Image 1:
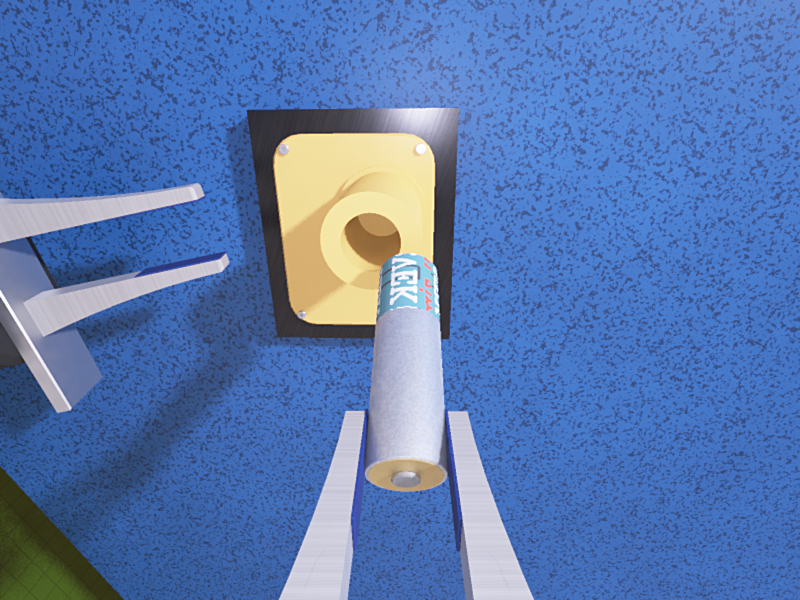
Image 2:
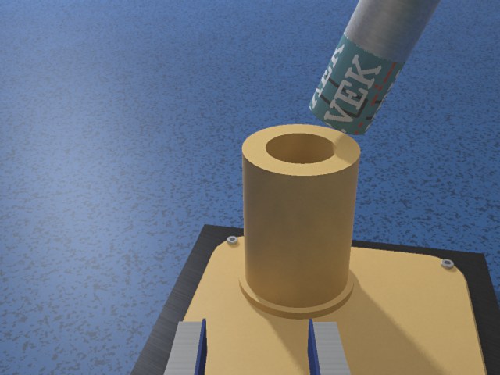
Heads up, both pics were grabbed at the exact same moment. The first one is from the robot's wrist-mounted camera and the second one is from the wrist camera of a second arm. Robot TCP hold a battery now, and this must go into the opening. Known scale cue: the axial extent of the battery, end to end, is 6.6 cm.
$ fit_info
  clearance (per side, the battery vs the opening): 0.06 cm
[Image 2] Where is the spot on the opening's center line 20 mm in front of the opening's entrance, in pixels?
[303, 77]
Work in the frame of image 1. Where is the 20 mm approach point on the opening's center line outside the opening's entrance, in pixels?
[363, 263]
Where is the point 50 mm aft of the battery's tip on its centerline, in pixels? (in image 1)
[406, 414]
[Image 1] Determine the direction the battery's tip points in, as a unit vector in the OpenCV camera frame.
[0.02, -0.72, 0.70]
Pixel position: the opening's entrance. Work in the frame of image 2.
[300, 147]
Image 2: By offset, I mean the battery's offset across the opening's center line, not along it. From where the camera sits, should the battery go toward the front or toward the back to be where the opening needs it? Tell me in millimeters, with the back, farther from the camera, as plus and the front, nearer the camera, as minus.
-11.5 mm
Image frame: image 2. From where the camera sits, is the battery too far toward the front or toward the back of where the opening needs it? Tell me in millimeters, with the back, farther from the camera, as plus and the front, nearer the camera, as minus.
+11.5 mm
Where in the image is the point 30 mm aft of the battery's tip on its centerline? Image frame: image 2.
[388, 21]
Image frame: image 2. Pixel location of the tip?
[337, 118]
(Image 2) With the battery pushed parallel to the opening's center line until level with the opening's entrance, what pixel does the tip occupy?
[336, 132]
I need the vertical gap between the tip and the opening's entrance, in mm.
4.4 mm
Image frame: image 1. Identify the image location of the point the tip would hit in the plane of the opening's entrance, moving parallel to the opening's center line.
[408, 269]
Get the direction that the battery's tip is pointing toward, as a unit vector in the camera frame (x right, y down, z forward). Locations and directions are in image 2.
[-0.36, 0.78, 0.52]
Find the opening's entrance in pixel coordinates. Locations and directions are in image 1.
[370, 242]
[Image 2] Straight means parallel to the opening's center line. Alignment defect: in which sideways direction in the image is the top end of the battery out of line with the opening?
Right
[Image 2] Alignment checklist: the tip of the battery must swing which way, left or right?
right
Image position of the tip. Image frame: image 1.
[408, 274]
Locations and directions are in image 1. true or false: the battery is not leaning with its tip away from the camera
true
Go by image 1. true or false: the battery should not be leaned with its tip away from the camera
false
